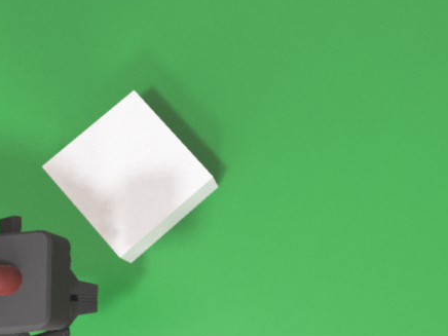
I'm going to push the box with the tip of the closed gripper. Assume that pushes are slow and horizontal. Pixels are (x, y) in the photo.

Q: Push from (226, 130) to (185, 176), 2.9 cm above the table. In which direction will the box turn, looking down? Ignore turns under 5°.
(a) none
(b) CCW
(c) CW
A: c
